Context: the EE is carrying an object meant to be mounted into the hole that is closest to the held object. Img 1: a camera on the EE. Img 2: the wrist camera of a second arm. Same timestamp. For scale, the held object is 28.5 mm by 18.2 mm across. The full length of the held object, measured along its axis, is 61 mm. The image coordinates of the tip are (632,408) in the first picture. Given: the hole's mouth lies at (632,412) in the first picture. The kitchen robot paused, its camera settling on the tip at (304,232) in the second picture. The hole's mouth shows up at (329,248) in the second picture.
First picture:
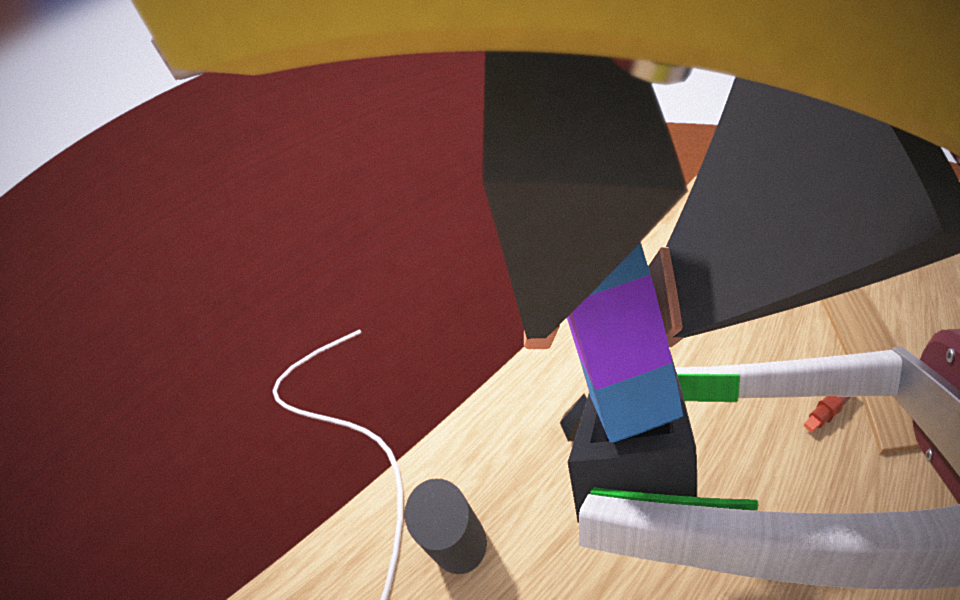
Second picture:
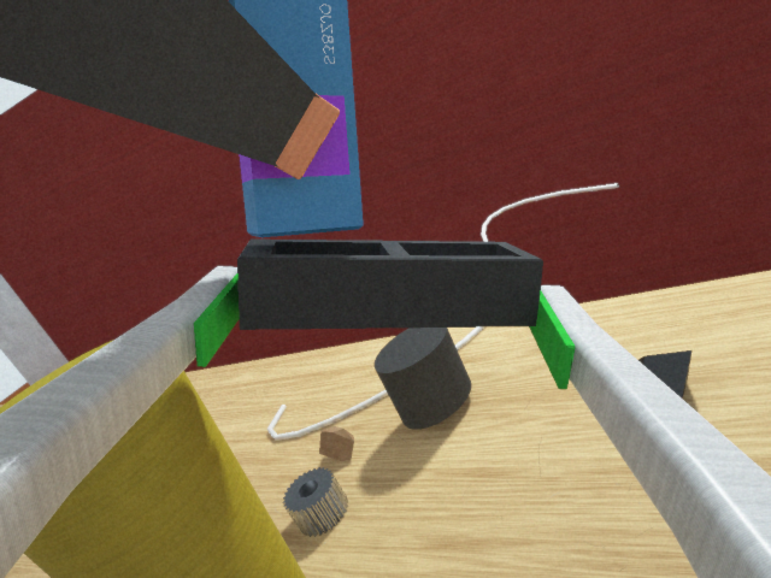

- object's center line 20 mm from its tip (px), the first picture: (614,338)
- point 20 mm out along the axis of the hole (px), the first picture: (623,344)
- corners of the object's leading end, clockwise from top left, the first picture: (594,398), (646,380), (678,419), (613,442)
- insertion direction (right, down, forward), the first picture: [0.22, 0.97, 0.09]
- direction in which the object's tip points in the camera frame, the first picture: [0.33, 0.93, 0.13]
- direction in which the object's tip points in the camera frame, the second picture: [0.07, 0.99, 0.16]
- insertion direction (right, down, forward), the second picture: [-0.03, 0.97, 0.24]
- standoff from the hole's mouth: 4.4 mm
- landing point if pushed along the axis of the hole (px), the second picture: (304,248)
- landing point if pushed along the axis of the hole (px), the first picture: (634,423)
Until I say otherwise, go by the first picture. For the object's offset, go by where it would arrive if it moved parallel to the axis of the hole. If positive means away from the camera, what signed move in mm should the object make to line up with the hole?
+7.1 mm
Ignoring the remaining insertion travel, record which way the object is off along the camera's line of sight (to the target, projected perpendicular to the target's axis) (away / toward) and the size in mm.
Toward, 7.1 mm
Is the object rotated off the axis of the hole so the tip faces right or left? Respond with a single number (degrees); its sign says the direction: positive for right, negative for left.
6
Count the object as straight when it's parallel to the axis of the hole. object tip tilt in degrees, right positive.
6
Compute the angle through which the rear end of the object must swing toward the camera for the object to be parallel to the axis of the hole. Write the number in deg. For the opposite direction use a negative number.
-5
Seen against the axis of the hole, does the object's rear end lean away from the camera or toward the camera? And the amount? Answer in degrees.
5° toward
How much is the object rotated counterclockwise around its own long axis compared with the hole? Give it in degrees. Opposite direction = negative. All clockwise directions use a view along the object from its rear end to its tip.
15
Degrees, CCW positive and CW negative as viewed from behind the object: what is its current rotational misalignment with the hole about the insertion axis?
15°
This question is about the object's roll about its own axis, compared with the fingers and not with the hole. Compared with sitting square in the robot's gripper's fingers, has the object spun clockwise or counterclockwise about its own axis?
clockwise
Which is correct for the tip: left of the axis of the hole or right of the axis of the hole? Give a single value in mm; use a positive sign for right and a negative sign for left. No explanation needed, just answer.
0.1
